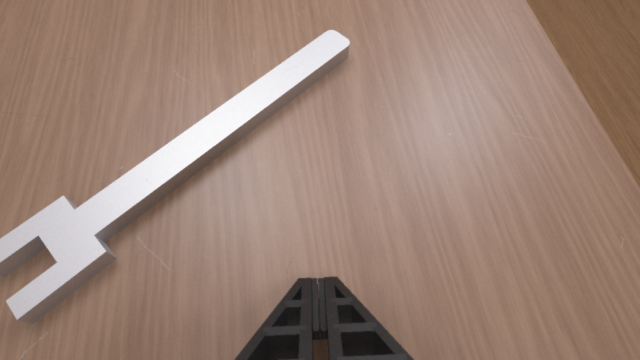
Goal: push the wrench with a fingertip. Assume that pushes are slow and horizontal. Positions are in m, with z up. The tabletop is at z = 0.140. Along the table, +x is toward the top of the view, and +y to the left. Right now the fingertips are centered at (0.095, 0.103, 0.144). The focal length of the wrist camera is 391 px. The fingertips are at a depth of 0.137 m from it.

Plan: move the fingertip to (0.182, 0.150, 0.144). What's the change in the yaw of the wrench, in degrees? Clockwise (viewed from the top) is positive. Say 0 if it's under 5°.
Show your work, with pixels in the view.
The push goes from (317, 282) to (215, 91).
In the view, it goes mostly up.
The center of mass is at (187, 155).
The push's line passes right of the center of mass.
Pushing up, right of the center of mass, turns it counterclockwise.
Answer: -21
